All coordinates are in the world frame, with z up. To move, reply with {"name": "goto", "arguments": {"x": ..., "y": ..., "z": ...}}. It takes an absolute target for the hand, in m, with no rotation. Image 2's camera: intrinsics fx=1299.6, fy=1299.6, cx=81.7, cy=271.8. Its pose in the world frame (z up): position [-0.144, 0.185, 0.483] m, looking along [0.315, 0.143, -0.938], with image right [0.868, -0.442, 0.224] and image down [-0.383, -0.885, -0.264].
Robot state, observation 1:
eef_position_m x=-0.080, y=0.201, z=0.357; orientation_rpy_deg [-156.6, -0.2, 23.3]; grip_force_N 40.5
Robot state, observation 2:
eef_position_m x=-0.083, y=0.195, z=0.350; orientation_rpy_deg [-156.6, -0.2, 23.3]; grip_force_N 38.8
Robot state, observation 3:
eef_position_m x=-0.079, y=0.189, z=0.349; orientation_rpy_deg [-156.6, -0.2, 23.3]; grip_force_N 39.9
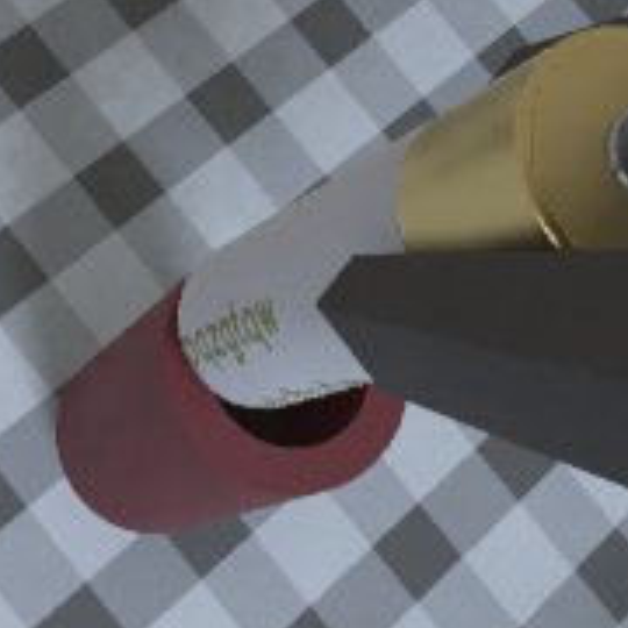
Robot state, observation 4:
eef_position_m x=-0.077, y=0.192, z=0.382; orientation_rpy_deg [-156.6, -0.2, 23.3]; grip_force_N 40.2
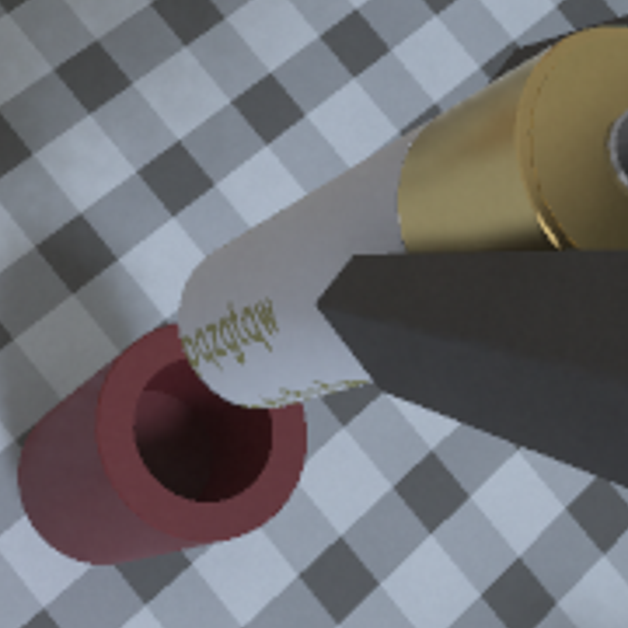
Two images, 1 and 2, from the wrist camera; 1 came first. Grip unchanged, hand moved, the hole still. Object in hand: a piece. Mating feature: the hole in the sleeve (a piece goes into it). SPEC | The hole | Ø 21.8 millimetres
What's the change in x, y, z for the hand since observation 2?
x=0.006, y=-0.003, z=0.032
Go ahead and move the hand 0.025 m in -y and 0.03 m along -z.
{"name": "goto", "arguments": {"x": -0.077, "y": 0.167, "z": 0.352}}
